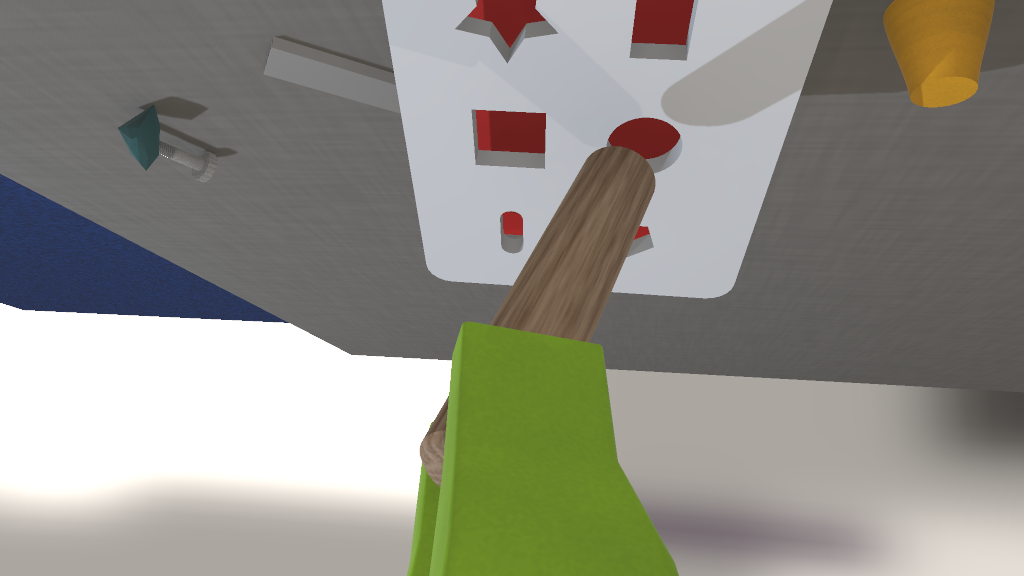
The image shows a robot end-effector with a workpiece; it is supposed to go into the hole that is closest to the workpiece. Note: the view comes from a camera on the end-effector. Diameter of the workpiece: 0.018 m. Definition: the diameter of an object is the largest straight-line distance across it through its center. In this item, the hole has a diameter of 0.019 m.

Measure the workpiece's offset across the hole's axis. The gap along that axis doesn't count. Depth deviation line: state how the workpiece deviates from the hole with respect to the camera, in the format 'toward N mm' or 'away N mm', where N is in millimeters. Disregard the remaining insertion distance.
toward 4 mm

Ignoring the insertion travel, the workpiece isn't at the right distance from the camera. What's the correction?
Move it farther from the camera.

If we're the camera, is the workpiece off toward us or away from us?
toward us

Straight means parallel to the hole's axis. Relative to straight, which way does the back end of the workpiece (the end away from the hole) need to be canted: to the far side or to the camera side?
Far side

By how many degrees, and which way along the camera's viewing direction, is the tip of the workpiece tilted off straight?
13° away from the camera

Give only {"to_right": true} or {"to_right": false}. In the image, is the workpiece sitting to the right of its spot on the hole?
{"to_right": false}

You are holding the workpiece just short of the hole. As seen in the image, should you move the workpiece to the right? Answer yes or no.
Yes

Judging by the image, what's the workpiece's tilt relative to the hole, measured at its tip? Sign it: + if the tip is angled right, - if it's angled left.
14°

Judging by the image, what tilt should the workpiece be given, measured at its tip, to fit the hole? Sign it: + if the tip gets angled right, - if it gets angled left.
-14°

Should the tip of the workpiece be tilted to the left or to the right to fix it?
The tip should be tilted to the left.
